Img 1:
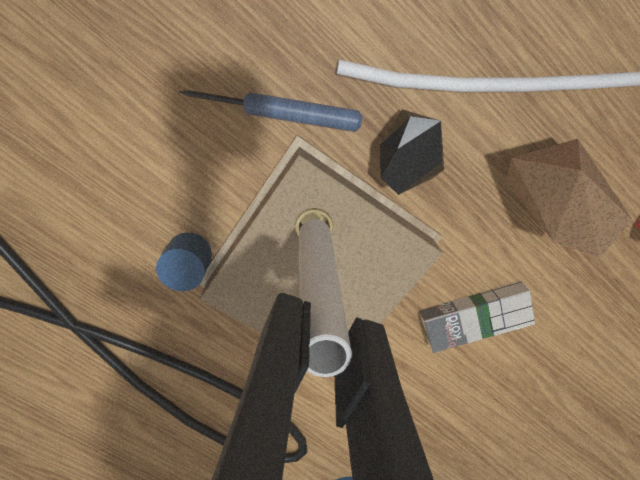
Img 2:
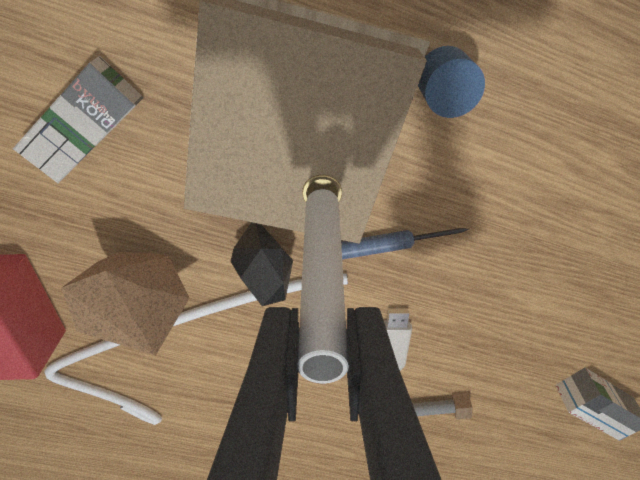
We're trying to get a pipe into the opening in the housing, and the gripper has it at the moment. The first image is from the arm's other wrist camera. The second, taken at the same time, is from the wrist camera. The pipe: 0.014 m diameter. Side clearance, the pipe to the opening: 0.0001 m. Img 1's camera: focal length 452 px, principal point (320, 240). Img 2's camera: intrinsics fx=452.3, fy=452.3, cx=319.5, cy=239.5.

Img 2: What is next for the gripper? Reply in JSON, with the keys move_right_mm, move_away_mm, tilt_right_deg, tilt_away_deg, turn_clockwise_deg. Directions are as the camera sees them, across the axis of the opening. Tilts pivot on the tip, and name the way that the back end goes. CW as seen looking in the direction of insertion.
{"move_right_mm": 0.0, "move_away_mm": 0.0, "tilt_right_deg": 0, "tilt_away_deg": 0, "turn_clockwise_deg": 0}

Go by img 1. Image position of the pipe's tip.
(314, 234)

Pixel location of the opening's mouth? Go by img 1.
(314, 227)

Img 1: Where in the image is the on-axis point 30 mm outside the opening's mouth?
(316, 255)

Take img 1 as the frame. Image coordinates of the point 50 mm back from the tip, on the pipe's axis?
(319, 290)

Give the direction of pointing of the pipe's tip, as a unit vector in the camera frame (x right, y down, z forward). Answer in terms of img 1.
[-0.05, -0.40, 0.92]

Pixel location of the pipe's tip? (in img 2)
(322, 203)

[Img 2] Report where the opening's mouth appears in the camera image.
(322, 193)

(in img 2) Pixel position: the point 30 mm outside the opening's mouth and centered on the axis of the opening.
(322, 232)

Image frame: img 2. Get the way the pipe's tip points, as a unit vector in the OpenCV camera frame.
[0.00, -0.59, 0.81]

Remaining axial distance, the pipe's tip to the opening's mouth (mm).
8 mm

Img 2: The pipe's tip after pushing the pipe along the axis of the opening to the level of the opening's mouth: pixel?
(322, 193)

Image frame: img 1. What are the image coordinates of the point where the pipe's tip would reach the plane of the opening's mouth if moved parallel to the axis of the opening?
(314, 227)
